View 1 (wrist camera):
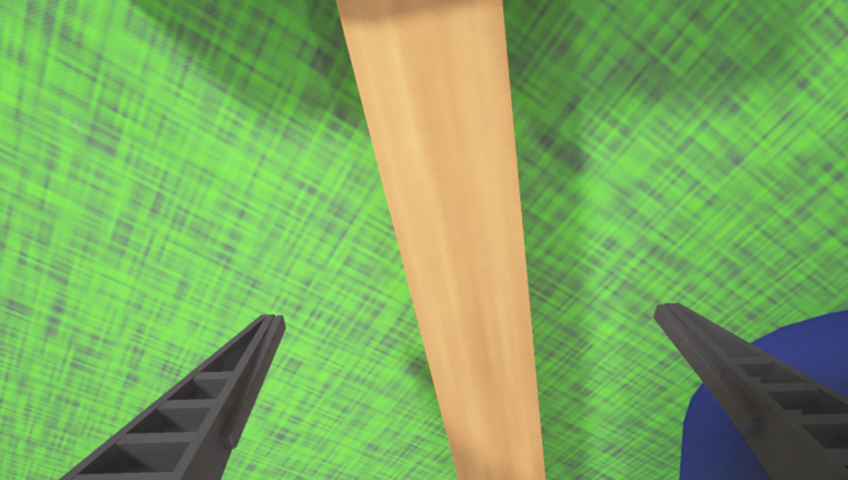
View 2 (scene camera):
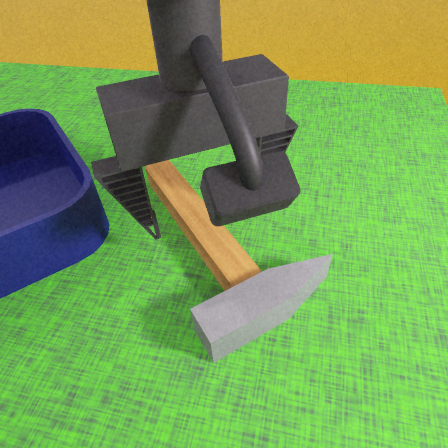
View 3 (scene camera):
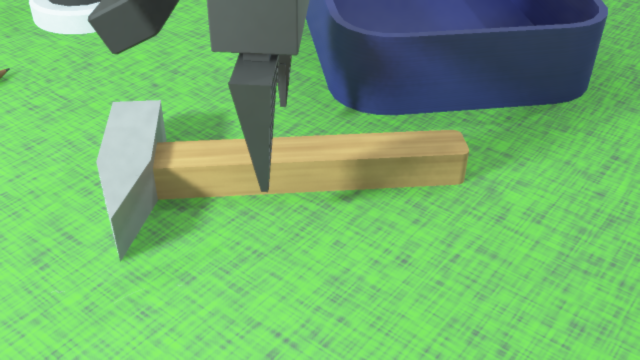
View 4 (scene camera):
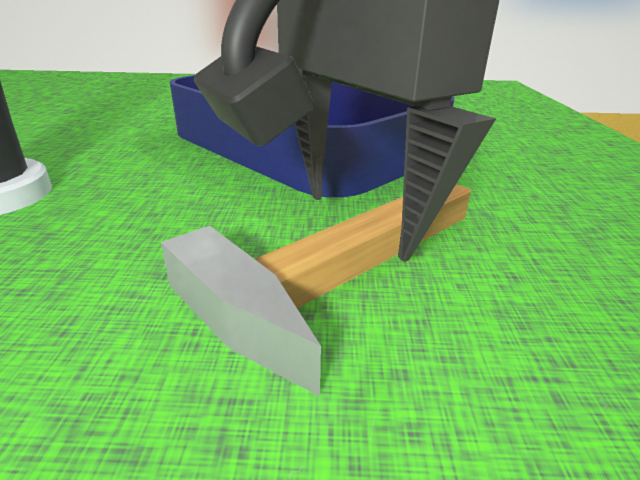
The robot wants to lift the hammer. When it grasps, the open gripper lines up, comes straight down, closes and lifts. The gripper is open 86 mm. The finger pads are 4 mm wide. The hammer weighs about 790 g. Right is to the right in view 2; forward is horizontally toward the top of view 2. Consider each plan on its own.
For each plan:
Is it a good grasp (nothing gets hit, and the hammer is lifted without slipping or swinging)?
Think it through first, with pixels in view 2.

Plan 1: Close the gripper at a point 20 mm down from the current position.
Open fingertips: (164, 251) and (250, 224)
Their height above the table: 8 mm
Way in: clear.
The fingers overlap it by 15 mm from their tips.
Width at the pads: 28 mm
Once gripped, the pads press on it about 10° from head-on.
Weight: about 790 g
Center of mass: (250, 295), 78 mm horizontally from the middle of where it's gripped
That's more twist than the pads can resist.
Answer: No

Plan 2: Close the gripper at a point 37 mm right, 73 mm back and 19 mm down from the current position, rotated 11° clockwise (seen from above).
Open fingertips: (199, 312) and (305, 294)
Their height above the table: 10 mm
Way in: a finger hits the hammer at (308, 277).
Answer: No
